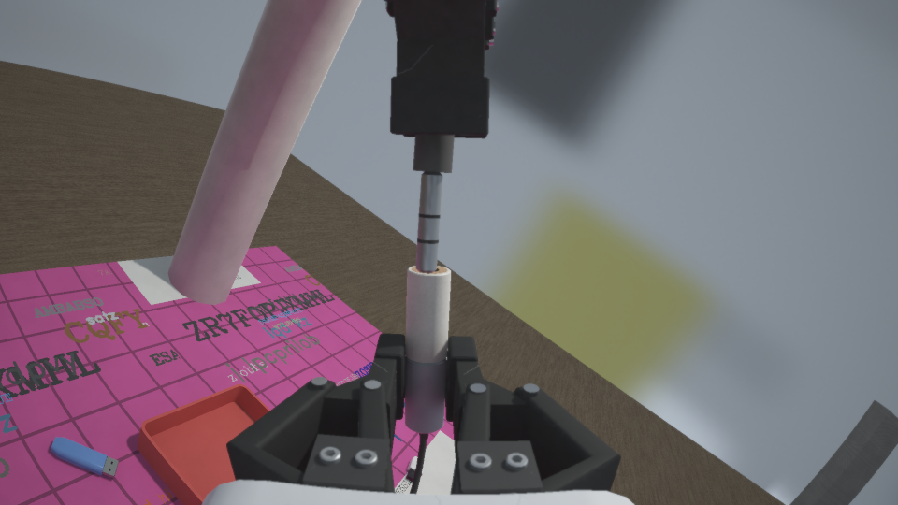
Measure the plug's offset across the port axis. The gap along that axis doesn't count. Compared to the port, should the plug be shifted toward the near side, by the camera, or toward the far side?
Toward the far side, 15.9 mm.
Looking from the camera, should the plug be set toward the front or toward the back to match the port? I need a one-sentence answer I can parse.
It should be set toward the back.
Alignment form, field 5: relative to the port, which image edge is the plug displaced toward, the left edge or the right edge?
Left edge
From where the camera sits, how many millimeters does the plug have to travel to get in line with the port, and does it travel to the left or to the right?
1.0 mm, to the right
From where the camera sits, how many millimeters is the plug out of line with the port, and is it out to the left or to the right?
1.0 mm, to the left
